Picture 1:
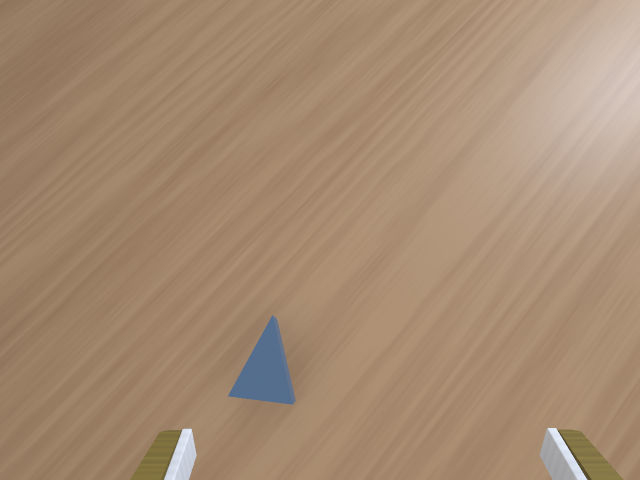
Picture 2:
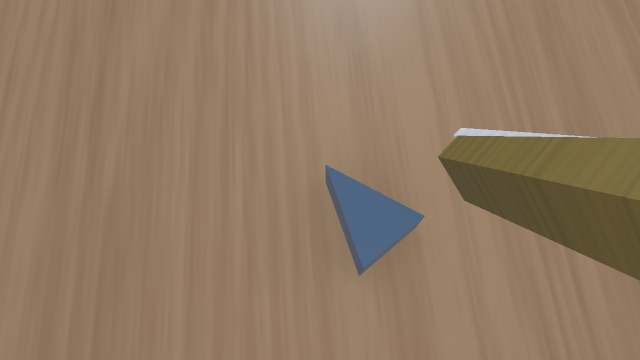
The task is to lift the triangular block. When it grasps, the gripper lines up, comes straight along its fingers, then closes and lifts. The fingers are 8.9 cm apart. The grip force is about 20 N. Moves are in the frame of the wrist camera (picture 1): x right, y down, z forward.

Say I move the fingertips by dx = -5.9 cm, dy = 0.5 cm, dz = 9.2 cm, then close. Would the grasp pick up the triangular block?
No

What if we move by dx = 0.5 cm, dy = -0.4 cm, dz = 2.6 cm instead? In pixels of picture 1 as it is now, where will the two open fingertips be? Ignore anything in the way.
(233, 388) and (514, 388)

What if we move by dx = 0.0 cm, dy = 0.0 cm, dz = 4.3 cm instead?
(229, 384) and (479, 383)

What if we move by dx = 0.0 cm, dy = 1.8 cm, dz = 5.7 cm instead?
(237, 417) and (466, 417)

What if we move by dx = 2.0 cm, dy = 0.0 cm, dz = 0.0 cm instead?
(271, 441) and (619, 440)
